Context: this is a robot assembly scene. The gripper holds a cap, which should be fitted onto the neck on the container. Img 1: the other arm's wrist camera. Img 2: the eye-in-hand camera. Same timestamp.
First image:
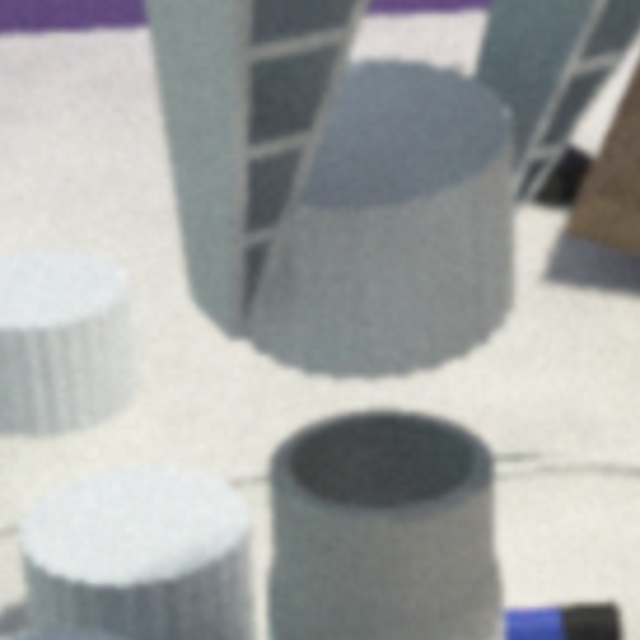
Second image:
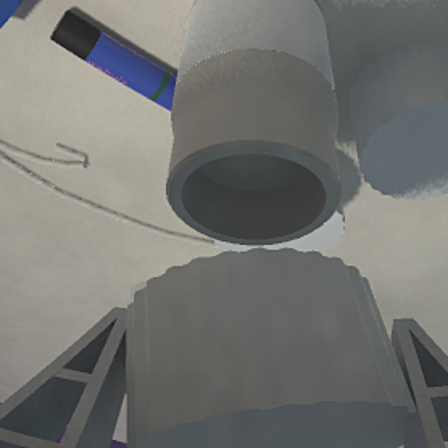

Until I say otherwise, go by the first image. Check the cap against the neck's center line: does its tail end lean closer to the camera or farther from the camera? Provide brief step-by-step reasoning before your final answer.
If it were straight, the cap would be seen about 66° from end-on
It's seen about 57° from end-on
Its tail end leans 66 - 57 = 9° closer to the camera, so its leading end points farther from the camera
Final answer: closer

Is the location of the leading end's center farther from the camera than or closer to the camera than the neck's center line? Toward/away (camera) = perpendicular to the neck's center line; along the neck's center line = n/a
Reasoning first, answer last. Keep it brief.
The first image: leading end at (372, 296), neck at (381, 460)
The second image: leading end at (251, 318), neck at (253, 200)
Let g be the gap along the axis, d the offset away from the first image's camera, and s the offset to the right in the first image
s ≈ -0.7 mm
In the first image it looks 24.6 mm out along the axis: 0.87 g + 0.49 d = 24.6
In the second image it looks -0.2 mm across the axis (right is positive): -0.65 d - 0.76 s = -0.2
Solving: g = 27.6 mm, d = 1.1 mm
Final answer: farther

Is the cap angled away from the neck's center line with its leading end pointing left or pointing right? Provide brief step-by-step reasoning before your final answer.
Leading end at (372, 296)
20 mm back along its center line: (363, 178)
If it were straight, that would be at (369, 168)
The difference has a component of 6.2 px left
At about 6.98 px/mm, that's 6.2 / 6.98 = 0.9 mm
Its tail end leans asin(0.9 / 20) = 3° that way, so its leading end points right
Final answer: right
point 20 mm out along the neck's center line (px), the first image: (378, 345)
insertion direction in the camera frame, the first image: [0.00, 0.83, 0.55]
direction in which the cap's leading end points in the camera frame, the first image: [0.04, 0.74, 0.68]
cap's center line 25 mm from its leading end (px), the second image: (273, 440)
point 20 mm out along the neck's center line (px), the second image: (252, 281)
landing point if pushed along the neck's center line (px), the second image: (252, 204)
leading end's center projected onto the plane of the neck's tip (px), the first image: (377, 457)
